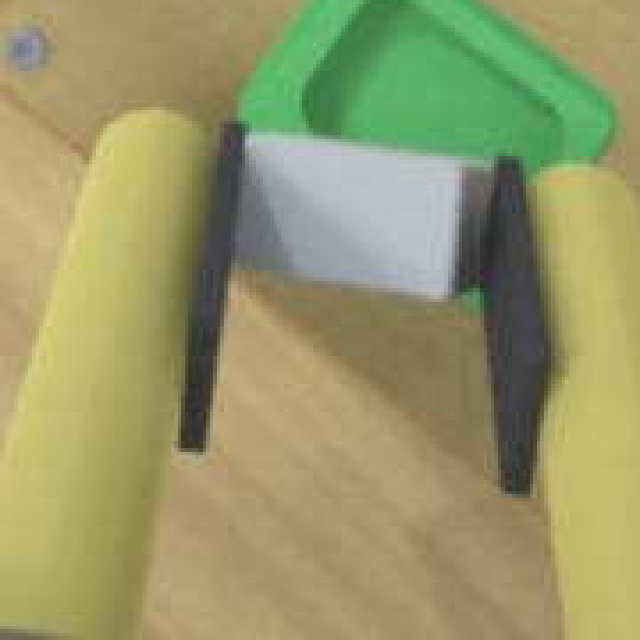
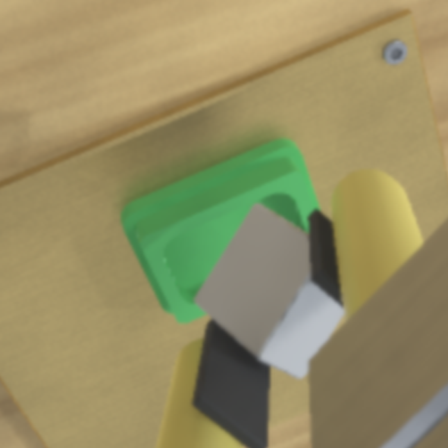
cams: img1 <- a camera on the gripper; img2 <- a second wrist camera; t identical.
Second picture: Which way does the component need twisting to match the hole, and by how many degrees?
Clockwise, 29.5°

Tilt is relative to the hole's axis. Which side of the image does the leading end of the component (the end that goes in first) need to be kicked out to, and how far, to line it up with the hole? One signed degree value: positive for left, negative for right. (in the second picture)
-17.3°

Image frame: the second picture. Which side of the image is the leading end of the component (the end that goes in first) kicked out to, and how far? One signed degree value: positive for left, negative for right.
17.3°

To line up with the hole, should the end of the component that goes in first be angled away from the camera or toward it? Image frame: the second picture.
toward

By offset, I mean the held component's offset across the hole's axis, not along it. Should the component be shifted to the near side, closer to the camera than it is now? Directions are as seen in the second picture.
No

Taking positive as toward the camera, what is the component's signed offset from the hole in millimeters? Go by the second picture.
+8.7 mm

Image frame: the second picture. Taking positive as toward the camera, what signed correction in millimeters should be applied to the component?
-8.7 mm
